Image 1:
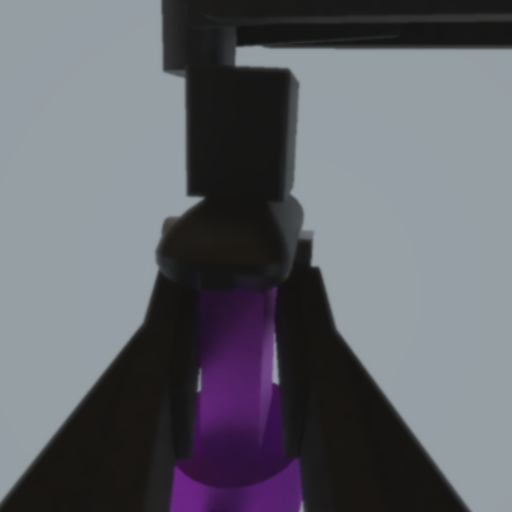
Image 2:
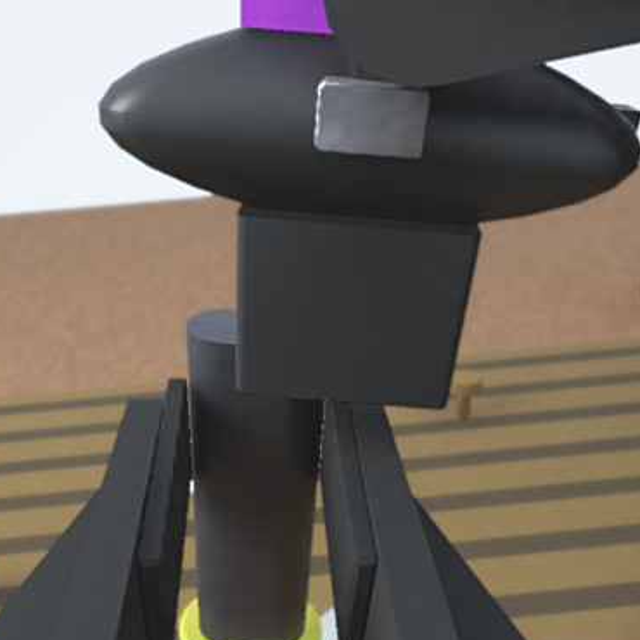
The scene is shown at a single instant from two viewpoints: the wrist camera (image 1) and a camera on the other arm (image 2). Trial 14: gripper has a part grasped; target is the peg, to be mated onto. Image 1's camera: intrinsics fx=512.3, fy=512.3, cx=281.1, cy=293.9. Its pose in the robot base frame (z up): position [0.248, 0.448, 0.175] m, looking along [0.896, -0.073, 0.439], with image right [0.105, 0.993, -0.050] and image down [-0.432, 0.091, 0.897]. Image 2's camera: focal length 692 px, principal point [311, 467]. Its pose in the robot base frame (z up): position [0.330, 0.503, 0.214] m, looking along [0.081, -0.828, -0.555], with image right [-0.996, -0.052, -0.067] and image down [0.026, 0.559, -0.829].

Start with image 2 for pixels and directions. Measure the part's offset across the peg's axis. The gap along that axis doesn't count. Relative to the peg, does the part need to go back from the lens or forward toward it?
Back from the lens, 11 mm.
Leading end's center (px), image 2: [342, 370]
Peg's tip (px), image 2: [258, 327]
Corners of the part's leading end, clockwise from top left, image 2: [252, 335], [435, 350], [447, 412], [234, 394]

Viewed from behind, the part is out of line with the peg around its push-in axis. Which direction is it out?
Clockwise

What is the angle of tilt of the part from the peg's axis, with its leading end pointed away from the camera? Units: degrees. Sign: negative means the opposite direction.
0
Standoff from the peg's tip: 0 mm
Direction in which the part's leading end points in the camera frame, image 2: [-0.07, 0.82, 0.57]
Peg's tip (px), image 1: [201, 75]
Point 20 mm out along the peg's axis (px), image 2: [263, 151]
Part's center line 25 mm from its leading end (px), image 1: [244, 234]
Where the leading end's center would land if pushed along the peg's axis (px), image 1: [248, 72]
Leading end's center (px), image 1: [248, 73]
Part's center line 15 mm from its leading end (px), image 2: [356, 233]

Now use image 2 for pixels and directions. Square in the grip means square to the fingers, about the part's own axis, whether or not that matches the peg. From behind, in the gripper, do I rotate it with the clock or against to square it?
with
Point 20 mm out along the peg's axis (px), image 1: [201, 192]
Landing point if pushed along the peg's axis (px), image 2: [342, 372]
